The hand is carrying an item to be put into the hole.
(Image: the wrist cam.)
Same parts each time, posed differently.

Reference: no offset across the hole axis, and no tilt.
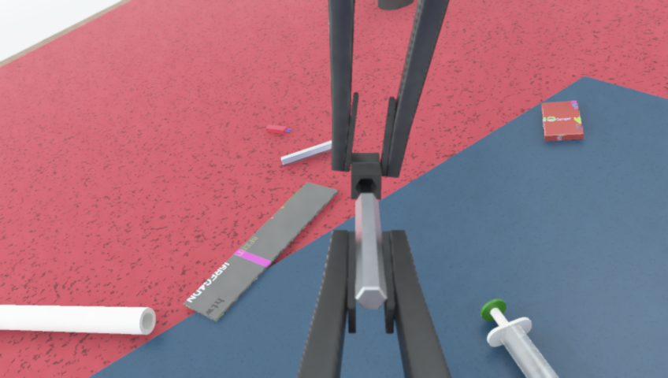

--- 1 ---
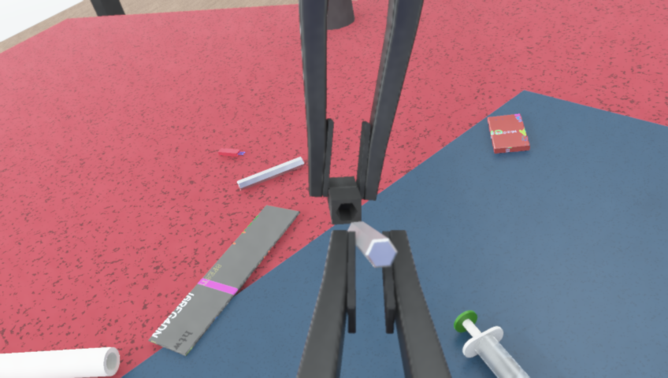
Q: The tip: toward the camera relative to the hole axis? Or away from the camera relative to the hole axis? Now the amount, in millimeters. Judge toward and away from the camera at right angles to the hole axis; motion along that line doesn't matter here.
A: 2.7 mm away

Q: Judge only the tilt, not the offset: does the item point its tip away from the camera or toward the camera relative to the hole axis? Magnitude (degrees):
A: 22° away

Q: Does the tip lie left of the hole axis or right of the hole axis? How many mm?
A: 2.1 mm right

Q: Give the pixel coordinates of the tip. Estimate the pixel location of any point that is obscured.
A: (357, 231)

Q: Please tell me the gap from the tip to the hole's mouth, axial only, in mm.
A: 12.0

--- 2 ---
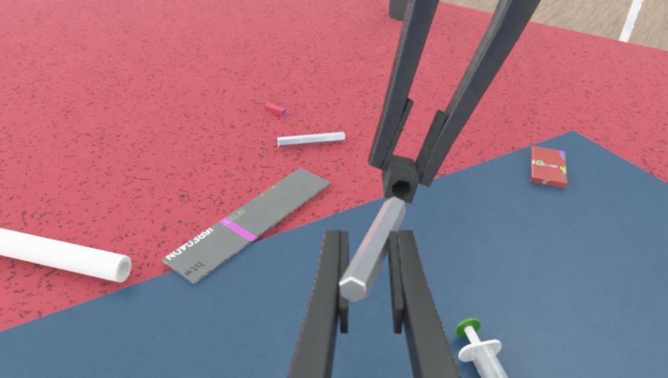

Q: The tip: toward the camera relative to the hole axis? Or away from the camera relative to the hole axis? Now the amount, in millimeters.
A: 3.9 mm toward

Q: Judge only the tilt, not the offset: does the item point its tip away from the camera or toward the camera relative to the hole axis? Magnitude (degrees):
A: 6° away

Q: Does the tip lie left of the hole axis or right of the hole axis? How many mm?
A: 3.2 mm left

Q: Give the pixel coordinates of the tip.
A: (395, 206)

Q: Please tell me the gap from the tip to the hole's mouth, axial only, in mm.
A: 21.0

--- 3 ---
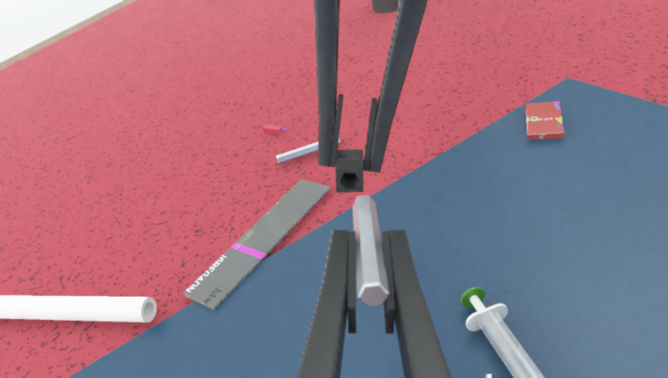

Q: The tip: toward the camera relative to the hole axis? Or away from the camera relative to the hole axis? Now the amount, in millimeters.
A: 4.3 mm toward

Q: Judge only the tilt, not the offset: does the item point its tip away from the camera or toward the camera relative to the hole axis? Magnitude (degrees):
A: 2° away

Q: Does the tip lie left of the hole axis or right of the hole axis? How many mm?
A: 5.4 mm right

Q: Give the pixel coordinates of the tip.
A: (363, 204)

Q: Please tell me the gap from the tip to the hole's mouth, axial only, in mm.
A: 29.4

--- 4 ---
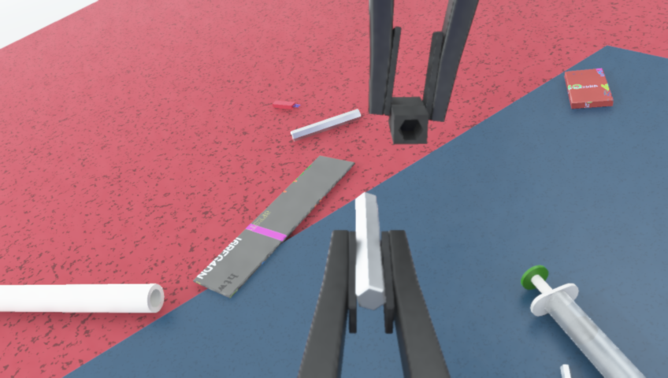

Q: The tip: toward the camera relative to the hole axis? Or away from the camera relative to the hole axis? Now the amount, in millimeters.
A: 22.8 mm away

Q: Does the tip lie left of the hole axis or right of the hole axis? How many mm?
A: 19.5 mm left

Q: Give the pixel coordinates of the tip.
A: (366, 201)

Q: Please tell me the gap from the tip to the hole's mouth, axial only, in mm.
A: 1.6

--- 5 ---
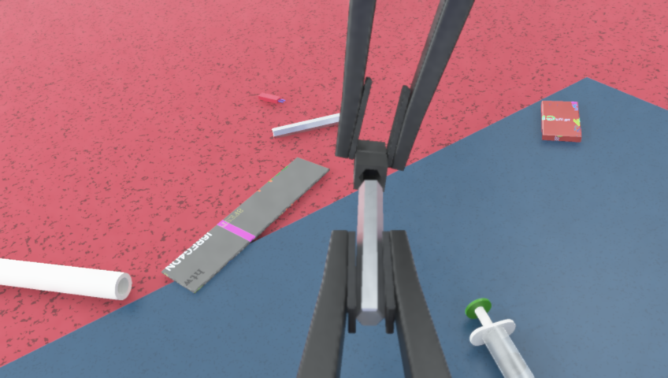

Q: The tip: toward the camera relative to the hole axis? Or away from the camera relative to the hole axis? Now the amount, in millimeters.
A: 0.0 mm

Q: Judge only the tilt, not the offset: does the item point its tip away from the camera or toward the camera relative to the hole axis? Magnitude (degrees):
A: 10° toward

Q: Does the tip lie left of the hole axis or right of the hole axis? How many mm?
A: 0.0 mm

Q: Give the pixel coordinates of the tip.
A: (370, 187)

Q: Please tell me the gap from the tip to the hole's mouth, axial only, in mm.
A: 7.1

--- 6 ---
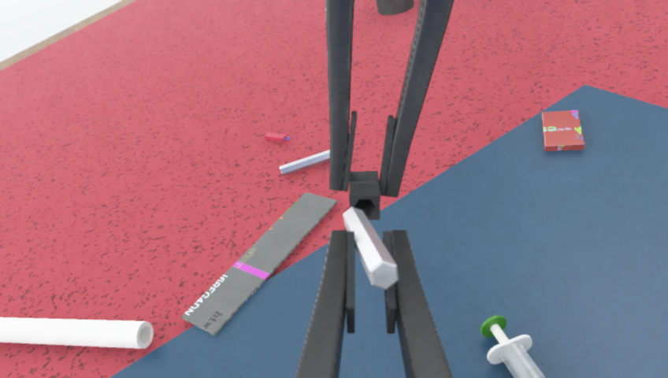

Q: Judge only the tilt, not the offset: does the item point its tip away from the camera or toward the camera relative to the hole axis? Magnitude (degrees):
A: 13° away

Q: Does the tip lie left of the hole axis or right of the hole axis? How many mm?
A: 4.2 mm left

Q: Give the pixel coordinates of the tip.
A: (353, 217)

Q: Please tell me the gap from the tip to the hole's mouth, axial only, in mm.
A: 7.2

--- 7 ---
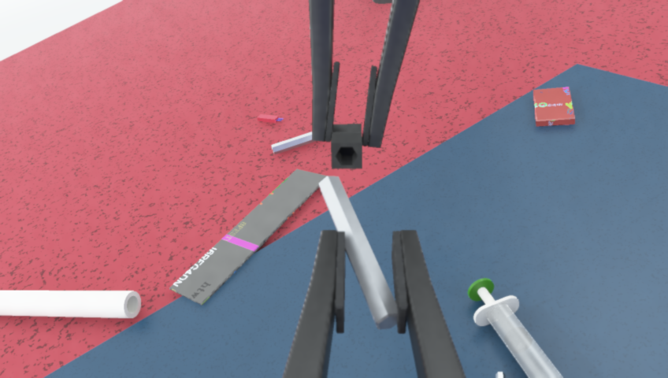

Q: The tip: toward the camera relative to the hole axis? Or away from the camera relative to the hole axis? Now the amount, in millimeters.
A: 3.5 mm away

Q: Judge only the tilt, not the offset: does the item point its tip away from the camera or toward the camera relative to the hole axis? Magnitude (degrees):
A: 20° toward

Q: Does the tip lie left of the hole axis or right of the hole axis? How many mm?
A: 5.5 mm left

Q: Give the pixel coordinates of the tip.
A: (329, 182)

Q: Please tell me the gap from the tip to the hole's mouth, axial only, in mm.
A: 17.2
